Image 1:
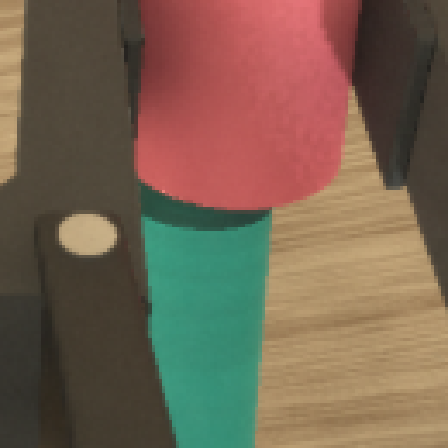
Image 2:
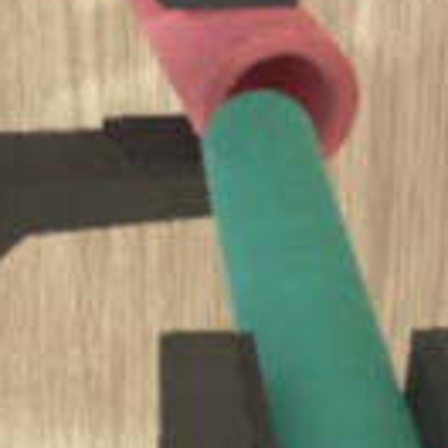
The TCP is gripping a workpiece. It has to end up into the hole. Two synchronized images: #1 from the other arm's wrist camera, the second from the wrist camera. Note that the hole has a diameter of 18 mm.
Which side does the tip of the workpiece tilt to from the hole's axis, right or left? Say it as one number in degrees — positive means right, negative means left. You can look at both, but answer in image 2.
8.6

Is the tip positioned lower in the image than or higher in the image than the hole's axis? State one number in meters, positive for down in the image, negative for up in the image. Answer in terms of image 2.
0.0034
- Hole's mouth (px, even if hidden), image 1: (228, 148)
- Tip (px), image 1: (198, 196)
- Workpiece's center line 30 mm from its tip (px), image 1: (184, 420)
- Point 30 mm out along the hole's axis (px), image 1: (213, 350)
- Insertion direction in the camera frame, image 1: [-0.01, -0.90, -0.44]
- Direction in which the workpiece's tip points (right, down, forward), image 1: [0.01, -0.95, -0.30]
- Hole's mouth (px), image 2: (280, 111)
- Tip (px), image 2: (257, 143)
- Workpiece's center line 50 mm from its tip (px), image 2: (300, 309)
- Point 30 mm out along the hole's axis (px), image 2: (337, 195)
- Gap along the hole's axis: 0.0040 m
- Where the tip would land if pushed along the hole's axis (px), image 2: (251, 132)
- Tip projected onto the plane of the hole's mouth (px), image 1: (200, 167)
